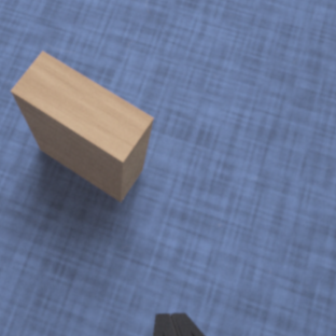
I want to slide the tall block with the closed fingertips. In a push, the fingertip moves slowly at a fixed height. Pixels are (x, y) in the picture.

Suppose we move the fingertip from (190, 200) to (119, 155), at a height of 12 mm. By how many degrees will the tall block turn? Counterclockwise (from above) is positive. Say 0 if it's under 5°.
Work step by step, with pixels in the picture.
In the picture, it goes mostly left.
The center of mass is at (86, 136). Projected to the push's height, it's at (89, 153).
The push's line passes above the center of mass.
Pushing left, above the center of mass, turns it counterclockwise.
Answer: 9
